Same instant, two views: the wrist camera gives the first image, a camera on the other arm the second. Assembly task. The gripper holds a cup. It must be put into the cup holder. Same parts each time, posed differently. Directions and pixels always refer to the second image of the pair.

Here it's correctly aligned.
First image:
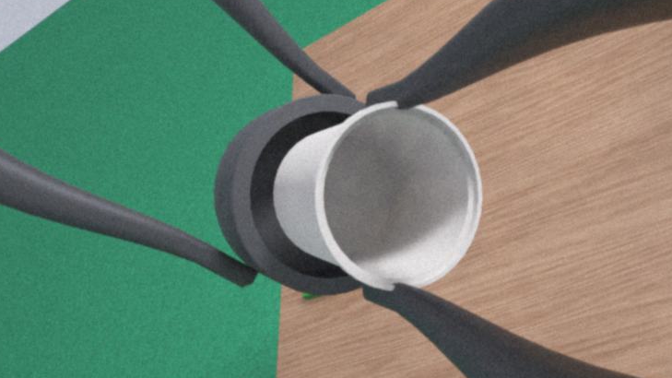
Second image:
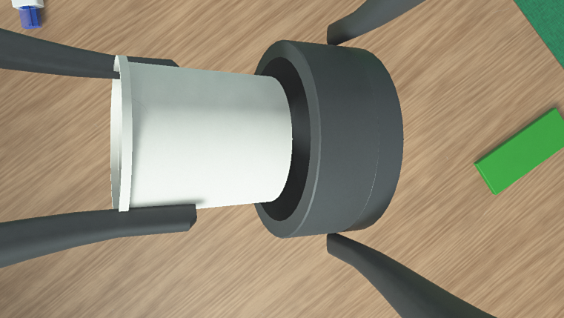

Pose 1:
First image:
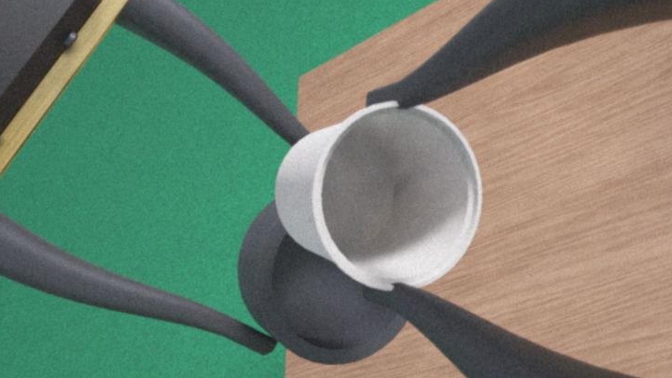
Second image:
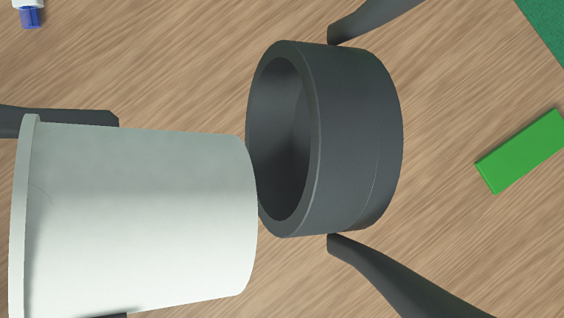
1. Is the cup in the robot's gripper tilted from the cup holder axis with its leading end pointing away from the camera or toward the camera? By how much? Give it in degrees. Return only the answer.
Away, 1 deg

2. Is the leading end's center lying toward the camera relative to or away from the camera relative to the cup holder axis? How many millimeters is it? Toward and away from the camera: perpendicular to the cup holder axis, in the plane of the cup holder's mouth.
Toward, 22 mm
